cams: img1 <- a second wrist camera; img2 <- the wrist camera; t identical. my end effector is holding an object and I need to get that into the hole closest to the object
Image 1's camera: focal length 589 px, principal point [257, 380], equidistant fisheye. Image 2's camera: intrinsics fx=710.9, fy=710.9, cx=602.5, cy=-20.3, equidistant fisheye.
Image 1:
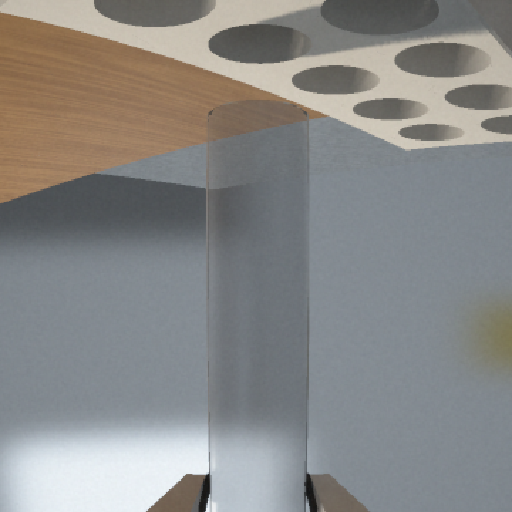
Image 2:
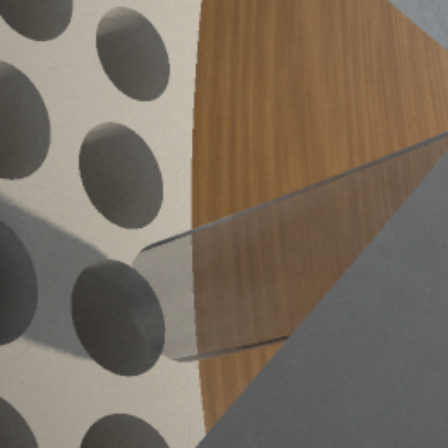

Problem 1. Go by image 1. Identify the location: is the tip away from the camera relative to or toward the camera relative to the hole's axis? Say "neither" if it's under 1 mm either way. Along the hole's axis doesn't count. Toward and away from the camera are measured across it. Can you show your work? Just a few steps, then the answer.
Image 1: tip at [257, 113], hole at [260, 45]
Image 2: tip at [173, 302], hole at [119, 317]
Let g be the gap along the axis, d the offset away from image 1's camera, and s the offset to the right in image 1
s ≈ -0.6 mm
In image 1 it looks 18.6 mm out along the axis: 0.92 g + 0.4 d = 18.6
In image 2 it looks 13.0 mm out along the axis: 0.59 g + 0.72 d - 0.37 s = 13.0
Solving: g = 19.4 mm, d = 1.8 mm
Answer: away
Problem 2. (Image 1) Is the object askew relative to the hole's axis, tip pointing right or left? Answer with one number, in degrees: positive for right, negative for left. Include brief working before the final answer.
Tip at [257, 113]
50 mm back along its center line: [257, 298]
If it were straight, that would be at [257, 298]
The difference has a component of 0.0 px left
At about 3.82 px/mm, that's 0.0 / 3.82 = 0.0 mm
Its rear end leans asin(0.0 / 50) = 0° that way
Answer: 0
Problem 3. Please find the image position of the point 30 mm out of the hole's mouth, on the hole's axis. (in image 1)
[260, 148]
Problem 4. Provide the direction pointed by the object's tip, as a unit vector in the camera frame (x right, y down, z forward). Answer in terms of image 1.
[0.00, -0.99, -0.16]
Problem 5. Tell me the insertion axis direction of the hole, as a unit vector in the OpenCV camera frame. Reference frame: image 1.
[0.00, -0.99, -0.16]
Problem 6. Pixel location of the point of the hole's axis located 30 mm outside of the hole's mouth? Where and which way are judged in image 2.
[197, 296]
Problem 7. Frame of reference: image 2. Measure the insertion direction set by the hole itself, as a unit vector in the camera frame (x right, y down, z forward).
[-0.91, 0.40, 0.13]
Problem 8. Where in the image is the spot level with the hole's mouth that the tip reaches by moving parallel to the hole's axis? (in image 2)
[124, 315]
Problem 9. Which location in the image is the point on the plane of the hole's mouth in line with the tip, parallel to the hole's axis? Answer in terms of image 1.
[257, 47]
